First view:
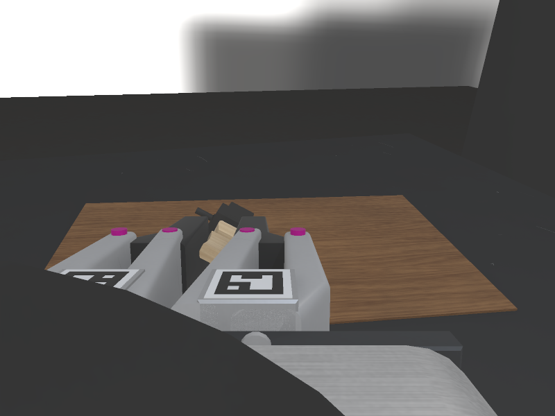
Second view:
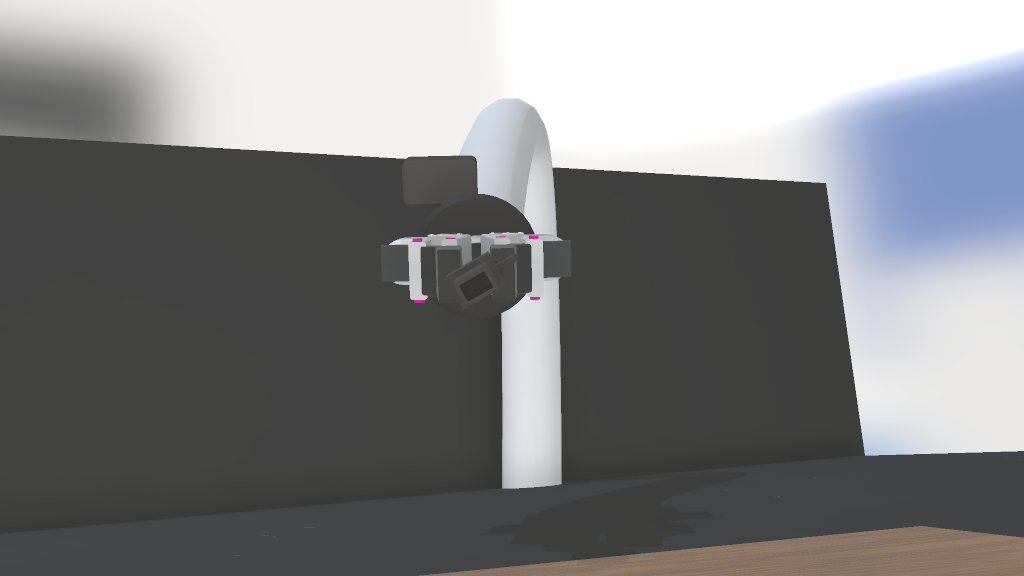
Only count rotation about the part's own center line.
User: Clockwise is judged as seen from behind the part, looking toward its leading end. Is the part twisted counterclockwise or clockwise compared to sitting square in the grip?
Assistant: clockwise
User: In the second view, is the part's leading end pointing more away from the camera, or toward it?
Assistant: toward
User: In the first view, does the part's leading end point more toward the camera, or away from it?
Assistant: away
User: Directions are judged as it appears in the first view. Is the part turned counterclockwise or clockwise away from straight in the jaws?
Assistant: clockwise
